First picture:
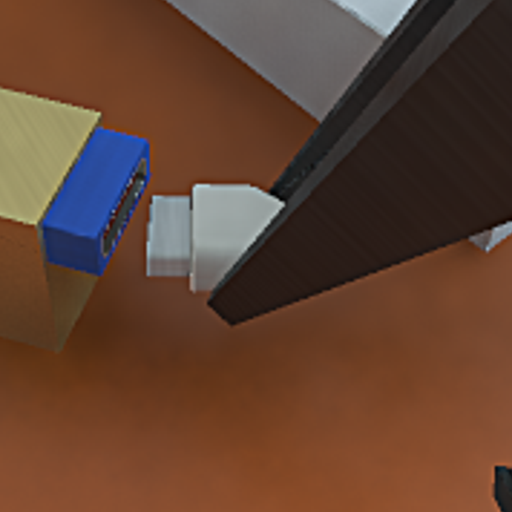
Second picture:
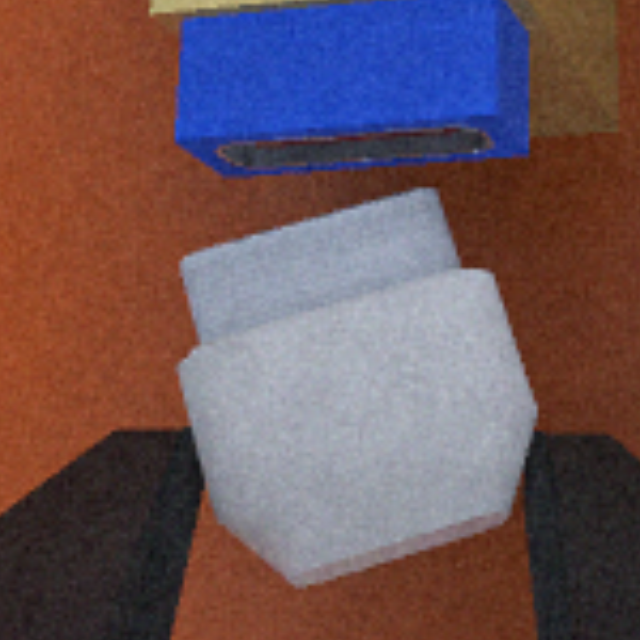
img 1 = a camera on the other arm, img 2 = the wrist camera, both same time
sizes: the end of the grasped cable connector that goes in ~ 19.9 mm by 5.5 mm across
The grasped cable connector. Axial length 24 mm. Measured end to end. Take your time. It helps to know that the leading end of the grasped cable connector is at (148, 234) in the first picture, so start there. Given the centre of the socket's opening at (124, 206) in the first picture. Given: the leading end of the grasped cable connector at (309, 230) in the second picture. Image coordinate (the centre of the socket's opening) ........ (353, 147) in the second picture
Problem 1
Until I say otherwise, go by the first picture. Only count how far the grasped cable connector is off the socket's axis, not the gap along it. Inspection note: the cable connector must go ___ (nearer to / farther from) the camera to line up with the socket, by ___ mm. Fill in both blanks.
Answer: Farther from, 1.3 mm
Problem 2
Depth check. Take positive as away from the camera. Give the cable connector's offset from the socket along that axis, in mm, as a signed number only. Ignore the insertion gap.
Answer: -1.3
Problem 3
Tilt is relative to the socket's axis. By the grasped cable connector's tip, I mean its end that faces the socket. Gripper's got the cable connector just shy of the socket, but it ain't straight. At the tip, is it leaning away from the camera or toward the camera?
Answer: Toward
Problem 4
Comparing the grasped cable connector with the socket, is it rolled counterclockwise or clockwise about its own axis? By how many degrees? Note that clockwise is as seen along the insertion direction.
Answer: clockwise, 18°
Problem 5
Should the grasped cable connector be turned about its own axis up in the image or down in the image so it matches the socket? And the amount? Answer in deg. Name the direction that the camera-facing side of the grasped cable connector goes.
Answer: down, 18°
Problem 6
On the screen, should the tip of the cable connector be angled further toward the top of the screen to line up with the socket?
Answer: Yes
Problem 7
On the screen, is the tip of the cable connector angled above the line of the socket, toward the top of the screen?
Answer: No
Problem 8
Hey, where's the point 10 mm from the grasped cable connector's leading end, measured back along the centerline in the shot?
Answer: (206, 236)
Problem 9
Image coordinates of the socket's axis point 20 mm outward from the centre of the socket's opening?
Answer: (233, 234)
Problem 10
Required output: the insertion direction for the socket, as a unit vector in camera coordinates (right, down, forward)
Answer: [-0.96, -0.25, 0.12]
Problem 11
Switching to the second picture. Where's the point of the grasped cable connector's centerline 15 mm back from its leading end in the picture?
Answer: (364, 420)
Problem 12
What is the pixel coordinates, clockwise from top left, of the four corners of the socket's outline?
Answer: (212, 146), (473, 126), (494, 148), (242, 167)
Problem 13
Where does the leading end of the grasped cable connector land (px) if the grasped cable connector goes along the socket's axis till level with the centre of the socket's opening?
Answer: (312, 156)
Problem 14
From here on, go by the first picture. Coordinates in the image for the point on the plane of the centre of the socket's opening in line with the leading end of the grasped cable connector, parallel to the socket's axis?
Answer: (117, 226)
